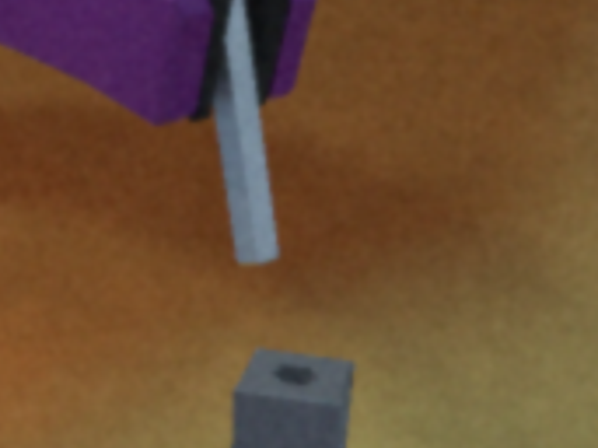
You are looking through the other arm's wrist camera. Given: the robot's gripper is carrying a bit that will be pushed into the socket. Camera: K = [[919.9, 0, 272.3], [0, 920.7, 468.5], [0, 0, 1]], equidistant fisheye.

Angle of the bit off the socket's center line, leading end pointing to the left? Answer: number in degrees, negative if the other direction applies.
-10
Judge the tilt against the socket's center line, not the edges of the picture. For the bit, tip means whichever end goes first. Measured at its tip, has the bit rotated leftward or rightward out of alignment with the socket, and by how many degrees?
Rightward, 10°
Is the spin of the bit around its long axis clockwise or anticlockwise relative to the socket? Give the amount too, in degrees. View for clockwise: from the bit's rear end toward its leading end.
Can't tell exactly from this view: probably between 47° clockwise and 12° clockwise. I'd look again from closer, or from another side.
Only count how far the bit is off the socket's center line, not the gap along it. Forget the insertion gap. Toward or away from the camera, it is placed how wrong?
Too much toward the camera
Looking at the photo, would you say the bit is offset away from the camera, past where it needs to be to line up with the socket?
No
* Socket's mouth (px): [296, 373]
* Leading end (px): [258, 259]
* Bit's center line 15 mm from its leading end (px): [236, 109]
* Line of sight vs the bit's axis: 74°
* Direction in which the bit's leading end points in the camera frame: [0.13, 0.86, 0.49]
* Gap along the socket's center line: 14 mm
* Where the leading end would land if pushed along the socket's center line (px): [252, 381]
